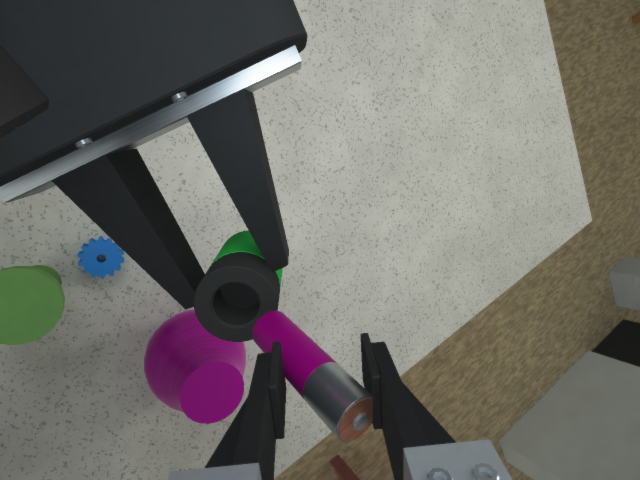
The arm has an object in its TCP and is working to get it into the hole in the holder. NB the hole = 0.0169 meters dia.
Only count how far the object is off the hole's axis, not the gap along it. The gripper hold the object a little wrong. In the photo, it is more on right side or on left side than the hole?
Right side
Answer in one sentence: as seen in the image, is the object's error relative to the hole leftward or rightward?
Its error is rightward.
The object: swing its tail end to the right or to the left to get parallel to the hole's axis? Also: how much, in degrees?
left, 32°
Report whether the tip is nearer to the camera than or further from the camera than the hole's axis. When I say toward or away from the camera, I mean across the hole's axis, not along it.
further
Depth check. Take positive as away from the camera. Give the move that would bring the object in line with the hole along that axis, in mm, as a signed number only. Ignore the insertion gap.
-4
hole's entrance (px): (235, 305)
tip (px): (269, 328)
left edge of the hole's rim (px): (212, 300)
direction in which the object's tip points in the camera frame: [-0.57, -0.32, 0.76]
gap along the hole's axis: 4 mm
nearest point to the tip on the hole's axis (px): (234, 310)
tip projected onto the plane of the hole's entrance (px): (270, 323)
